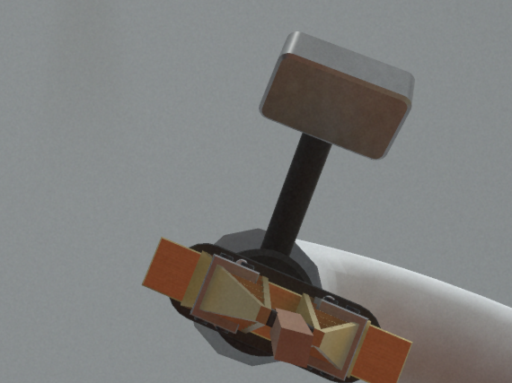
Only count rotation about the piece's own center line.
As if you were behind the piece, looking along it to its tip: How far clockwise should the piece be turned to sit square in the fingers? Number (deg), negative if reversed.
-9
